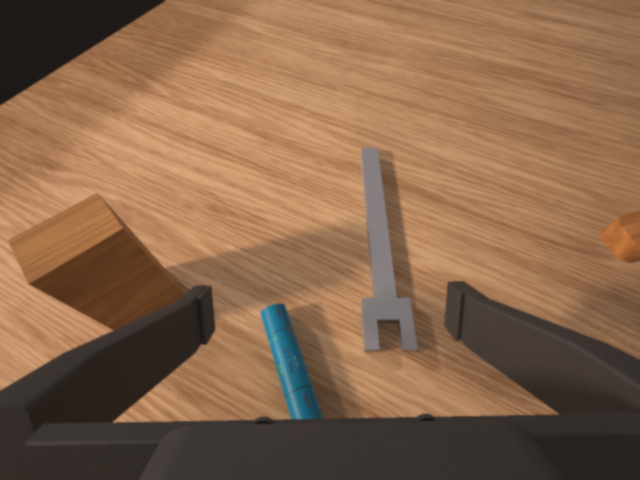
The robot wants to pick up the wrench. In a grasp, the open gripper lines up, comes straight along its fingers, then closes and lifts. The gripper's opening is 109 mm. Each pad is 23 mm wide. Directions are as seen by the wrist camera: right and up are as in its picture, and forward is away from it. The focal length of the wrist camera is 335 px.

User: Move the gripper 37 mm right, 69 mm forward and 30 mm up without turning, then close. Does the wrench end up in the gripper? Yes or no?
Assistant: Yes

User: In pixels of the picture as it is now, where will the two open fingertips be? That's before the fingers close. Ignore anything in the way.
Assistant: (301, 242) and (462, 239)

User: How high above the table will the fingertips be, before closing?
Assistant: 14 mm

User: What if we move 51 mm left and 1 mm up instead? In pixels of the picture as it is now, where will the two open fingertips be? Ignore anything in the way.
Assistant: (105, 306) and (337, 302)

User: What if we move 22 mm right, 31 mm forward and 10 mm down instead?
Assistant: (271, 314) and (464, 311)

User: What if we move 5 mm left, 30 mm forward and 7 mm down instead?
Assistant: (222, 308) and (417, 305)

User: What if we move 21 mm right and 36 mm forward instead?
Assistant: (270, 295) and (458, 292)

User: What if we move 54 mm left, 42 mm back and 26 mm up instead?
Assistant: (19, 258) and (334, 253)

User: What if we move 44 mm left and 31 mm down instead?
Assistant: (119, 374) and (351, 370)

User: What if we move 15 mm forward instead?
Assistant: (223, 301) and (434, 298)

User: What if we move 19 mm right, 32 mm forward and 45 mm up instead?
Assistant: (265, 216) and (456, 213)
